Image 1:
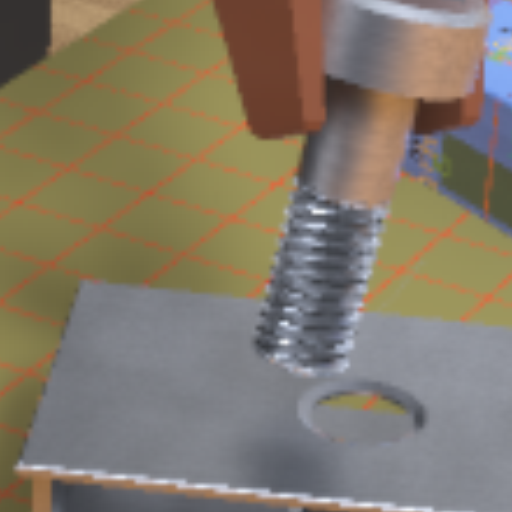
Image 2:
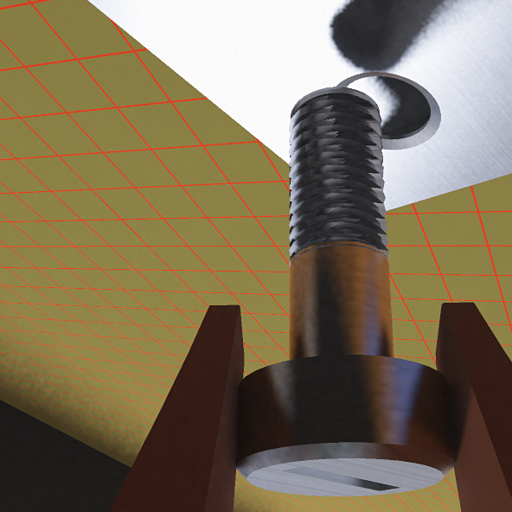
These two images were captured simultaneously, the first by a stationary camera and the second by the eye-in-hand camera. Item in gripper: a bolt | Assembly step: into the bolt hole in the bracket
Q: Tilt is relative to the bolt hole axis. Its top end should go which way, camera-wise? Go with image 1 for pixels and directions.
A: Toward the camera.
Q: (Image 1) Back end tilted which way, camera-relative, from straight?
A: Away from the camera.
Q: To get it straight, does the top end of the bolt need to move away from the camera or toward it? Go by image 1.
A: Toward
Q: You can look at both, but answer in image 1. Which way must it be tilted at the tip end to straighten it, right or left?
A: right
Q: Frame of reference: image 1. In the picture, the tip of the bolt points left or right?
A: left
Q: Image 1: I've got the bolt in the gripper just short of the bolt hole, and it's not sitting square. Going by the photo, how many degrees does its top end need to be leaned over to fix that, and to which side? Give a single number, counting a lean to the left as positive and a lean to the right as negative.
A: 10°
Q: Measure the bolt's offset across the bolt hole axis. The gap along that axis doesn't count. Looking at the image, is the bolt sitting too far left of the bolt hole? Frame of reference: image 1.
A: Yes
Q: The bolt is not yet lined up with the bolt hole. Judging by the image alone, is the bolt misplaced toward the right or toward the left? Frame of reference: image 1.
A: Toward the left
